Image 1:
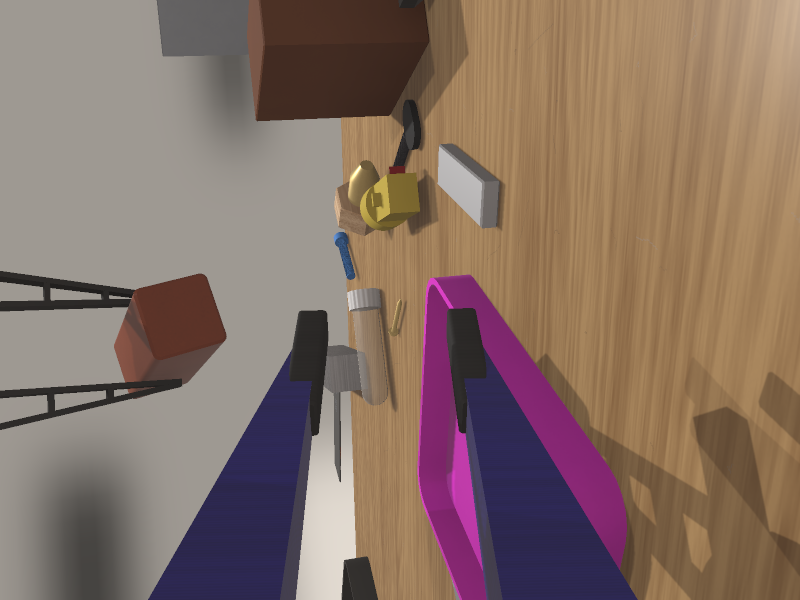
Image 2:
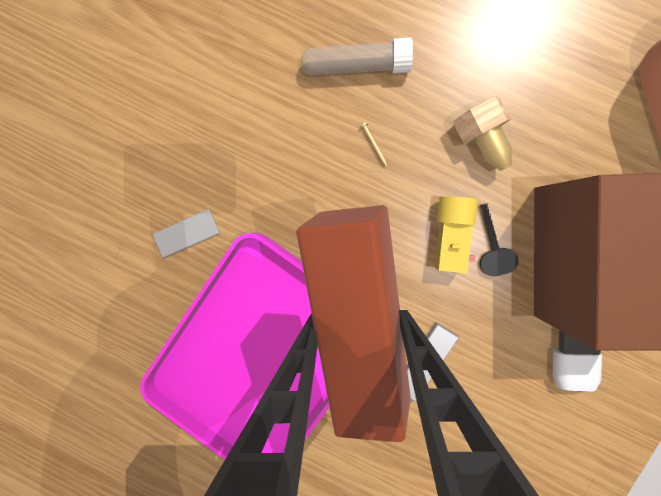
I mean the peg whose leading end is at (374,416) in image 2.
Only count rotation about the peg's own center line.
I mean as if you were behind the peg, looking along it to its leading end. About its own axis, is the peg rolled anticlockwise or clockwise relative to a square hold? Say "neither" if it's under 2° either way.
clockwise
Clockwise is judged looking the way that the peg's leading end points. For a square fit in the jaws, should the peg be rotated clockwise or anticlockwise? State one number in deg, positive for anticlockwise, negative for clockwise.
13
